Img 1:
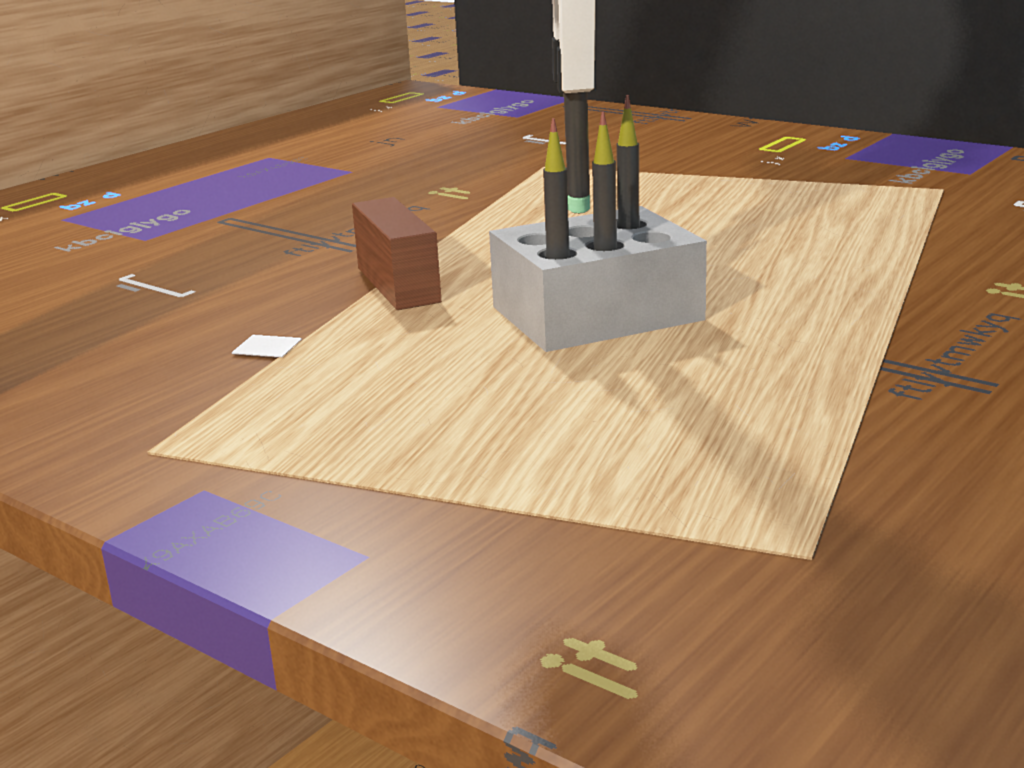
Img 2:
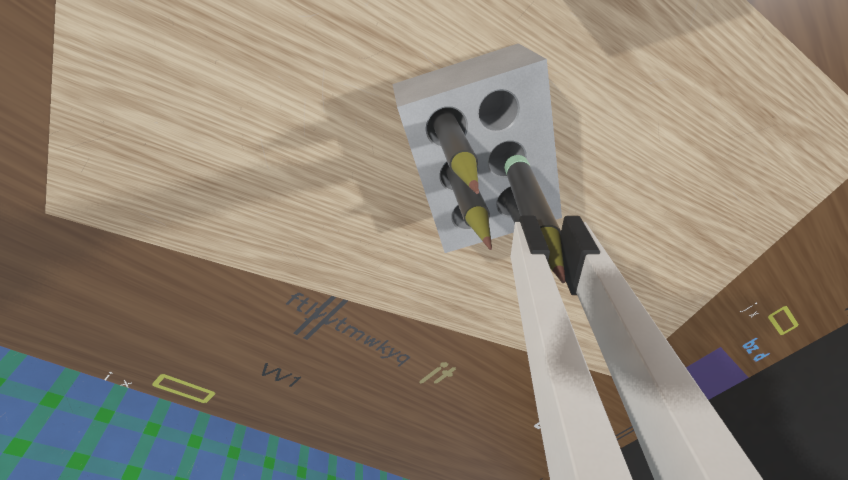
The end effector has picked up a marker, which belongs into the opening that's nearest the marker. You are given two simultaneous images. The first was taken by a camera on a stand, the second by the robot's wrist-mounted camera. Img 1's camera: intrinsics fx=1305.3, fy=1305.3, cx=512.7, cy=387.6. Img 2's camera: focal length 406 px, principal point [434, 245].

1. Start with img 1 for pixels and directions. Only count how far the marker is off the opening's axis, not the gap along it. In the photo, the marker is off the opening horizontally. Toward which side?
The left side

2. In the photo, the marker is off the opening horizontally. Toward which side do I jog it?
The right side

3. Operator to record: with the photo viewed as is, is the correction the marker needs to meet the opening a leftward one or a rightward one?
Rightward

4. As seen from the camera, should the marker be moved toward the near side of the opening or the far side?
near

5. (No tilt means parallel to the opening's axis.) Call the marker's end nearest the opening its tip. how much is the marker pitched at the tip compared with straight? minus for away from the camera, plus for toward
-9°
